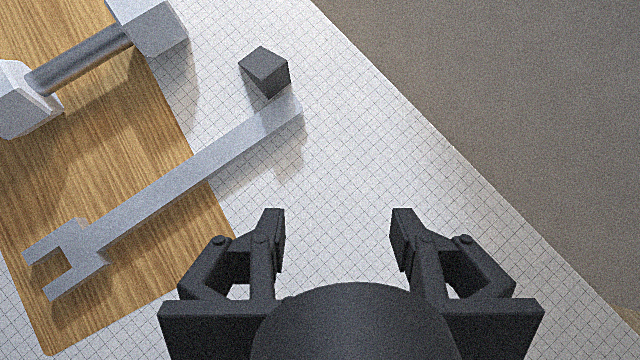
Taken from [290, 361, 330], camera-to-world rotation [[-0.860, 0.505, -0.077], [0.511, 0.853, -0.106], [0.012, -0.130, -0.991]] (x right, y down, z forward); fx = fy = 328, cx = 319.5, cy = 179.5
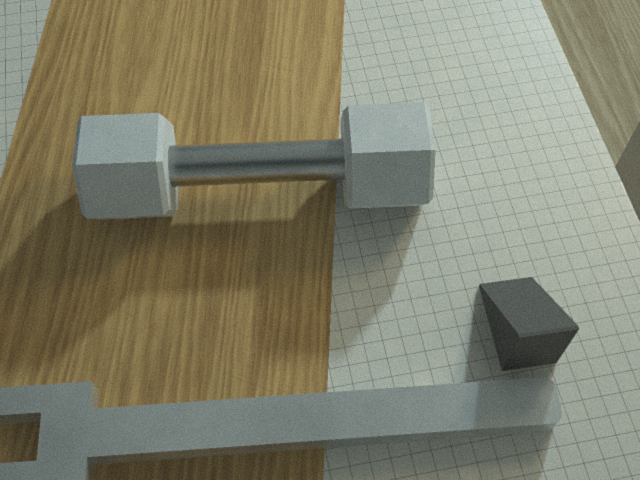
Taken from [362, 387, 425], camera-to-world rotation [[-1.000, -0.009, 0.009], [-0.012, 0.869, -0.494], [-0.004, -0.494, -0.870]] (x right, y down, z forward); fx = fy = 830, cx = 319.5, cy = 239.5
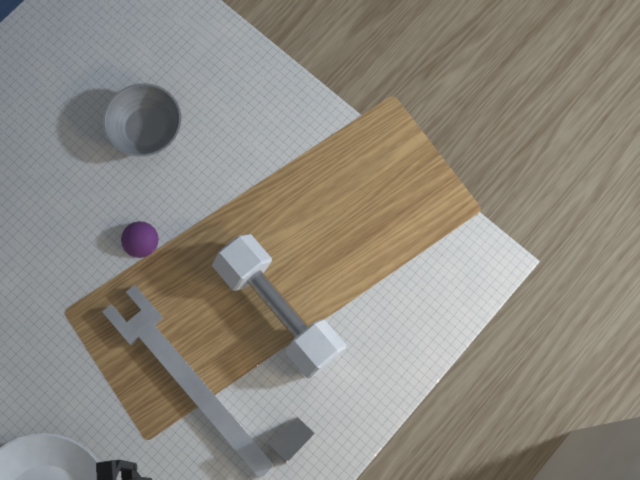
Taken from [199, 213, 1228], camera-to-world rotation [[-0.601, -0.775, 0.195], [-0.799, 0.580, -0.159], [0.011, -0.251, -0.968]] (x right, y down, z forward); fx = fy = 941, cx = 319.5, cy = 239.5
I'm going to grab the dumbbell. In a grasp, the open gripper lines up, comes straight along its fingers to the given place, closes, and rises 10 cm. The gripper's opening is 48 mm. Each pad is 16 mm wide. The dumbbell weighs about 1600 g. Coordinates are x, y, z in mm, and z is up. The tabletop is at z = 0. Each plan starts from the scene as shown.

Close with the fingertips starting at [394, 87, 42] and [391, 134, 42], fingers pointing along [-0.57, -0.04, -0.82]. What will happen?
It slips out of the fingers as they lift.

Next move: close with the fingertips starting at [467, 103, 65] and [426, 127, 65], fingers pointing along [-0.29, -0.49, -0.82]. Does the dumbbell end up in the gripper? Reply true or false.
false
